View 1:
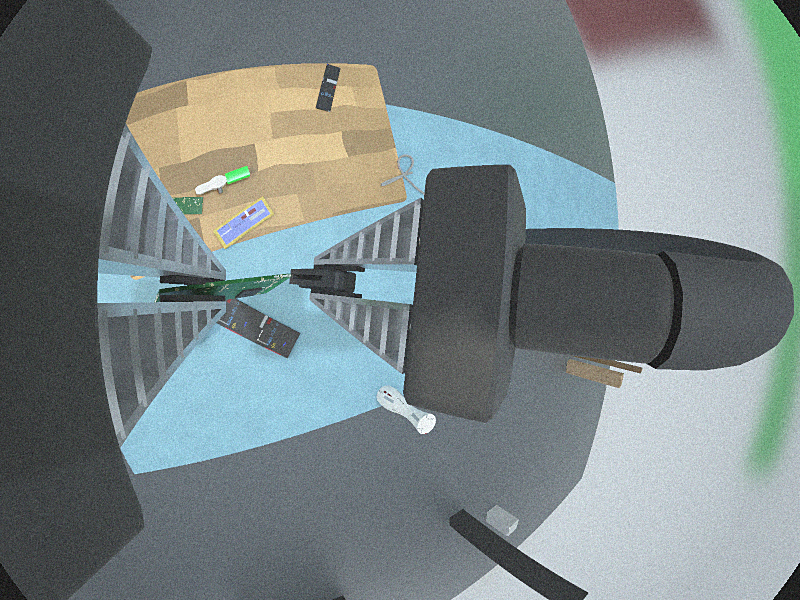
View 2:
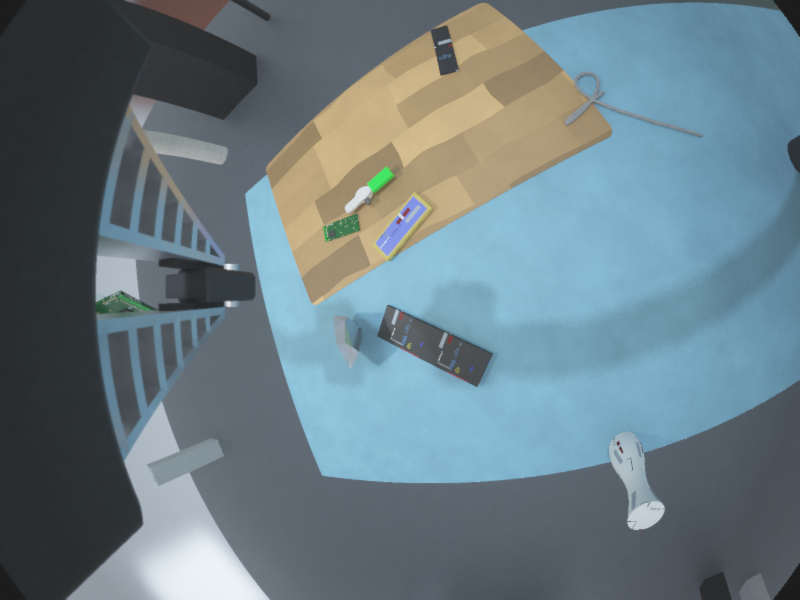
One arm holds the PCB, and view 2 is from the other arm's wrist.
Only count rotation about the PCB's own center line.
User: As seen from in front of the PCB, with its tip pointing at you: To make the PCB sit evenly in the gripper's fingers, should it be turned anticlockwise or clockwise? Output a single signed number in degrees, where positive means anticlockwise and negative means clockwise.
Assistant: 17
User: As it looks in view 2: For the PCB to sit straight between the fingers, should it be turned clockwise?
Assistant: no
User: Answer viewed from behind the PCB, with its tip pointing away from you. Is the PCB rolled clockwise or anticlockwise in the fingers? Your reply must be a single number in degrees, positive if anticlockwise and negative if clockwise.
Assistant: 17
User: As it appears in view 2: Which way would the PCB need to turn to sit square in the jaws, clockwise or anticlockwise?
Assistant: anticlockwise
